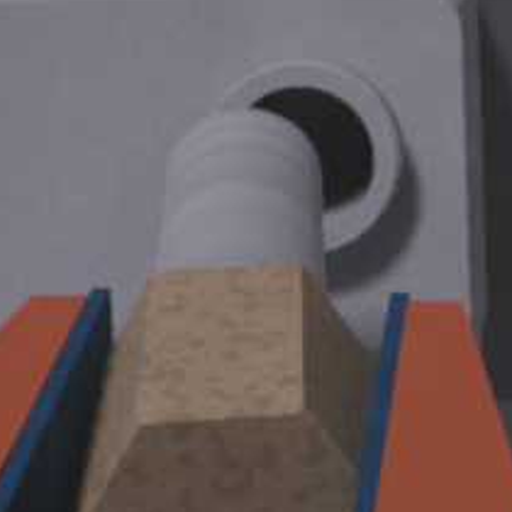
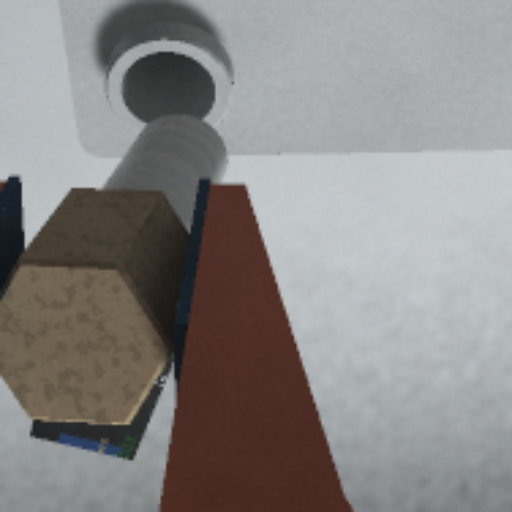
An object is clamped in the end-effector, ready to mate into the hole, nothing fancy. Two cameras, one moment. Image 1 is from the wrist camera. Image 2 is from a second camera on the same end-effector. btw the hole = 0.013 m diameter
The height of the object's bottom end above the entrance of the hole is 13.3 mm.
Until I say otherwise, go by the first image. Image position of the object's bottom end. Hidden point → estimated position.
(244, 171)
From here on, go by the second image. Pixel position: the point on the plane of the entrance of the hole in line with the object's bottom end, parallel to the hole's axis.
(190, 96)
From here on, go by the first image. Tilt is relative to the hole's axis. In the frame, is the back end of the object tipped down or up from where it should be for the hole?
down
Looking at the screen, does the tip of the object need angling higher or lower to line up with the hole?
Lower
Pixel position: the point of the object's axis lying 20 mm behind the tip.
(239, 288)
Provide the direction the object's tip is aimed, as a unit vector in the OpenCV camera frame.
[-0.10, -0.37, 0.92]
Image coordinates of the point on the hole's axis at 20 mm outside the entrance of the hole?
(270, 194)
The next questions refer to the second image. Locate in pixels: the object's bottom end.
(182, 155)
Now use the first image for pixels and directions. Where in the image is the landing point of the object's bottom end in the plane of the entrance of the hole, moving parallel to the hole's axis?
(266, 150)
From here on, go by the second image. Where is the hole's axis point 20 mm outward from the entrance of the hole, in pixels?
(154, 183)
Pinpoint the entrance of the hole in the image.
(168, 91)
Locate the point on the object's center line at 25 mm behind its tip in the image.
(137, 233)
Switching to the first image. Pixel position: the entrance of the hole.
(300, 160)
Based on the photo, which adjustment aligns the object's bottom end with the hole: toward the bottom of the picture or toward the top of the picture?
down
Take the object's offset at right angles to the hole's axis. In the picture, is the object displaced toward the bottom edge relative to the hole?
No
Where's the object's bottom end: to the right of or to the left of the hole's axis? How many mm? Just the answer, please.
3.0 mm left
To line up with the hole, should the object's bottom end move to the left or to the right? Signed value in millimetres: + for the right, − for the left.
3.0
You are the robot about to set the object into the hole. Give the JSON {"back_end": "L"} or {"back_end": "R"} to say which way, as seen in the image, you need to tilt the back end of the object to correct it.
{"back_end": "L"}
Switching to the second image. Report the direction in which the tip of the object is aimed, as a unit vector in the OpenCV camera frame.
[0.13, -0.26, 0.96]
